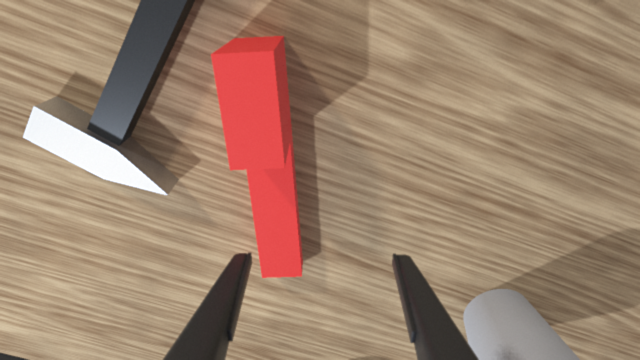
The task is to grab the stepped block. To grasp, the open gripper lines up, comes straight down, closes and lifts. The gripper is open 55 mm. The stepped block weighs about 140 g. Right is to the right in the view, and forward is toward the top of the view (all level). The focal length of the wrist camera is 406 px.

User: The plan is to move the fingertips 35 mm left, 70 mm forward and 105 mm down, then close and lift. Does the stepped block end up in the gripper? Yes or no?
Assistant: No

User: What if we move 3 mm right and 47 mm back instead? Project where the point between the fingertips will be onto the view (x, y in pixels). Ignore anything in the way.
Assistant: (327, 342)

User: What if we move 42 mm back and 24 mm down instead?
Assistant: (322, 296)

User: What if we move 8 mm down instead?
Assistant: (322, 246)

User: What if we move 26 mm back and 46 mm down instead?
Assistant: (322, 244)

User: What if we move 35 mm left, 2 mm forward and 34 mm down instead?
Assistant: (247, 207)

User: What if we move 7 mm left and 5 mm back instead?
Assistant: (304, 267)

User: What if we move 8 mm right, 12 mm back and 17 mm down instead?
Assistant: (340, 256)

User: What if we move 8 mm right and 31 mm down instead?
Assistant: (339, 215)
